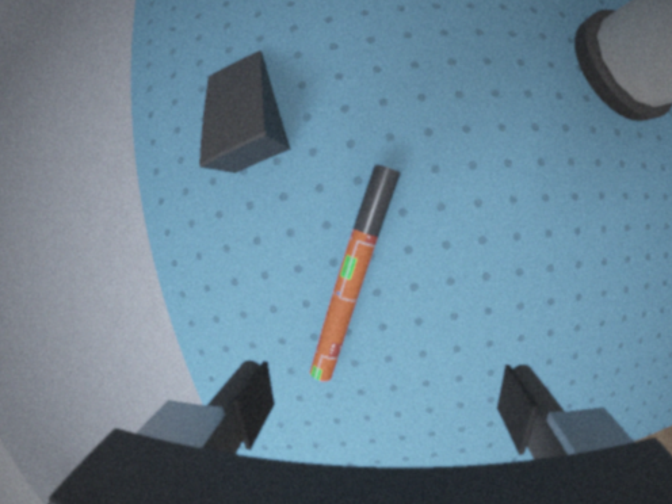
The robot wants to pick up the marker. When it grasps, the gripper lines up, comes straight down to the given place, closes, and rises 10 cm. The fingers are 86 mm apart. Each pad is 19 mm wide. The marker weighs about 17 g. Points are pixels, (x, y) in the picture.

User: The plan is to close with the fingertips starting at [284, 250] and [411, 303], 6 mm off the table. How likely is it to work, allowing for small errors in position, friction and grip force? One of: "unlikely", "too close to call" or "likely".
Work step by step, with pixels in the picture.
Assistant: Way in: clear.
The fingers overlap it by 10 mm from their tips.
Width at the pads: 16 mm
Once gripped, the pads press on it head-on.
Weight: about 17 g
Center of mass: [350, 278], 0 mm horizontally from the middle of where it's gripped
The pads can hold that.
Answer: likely
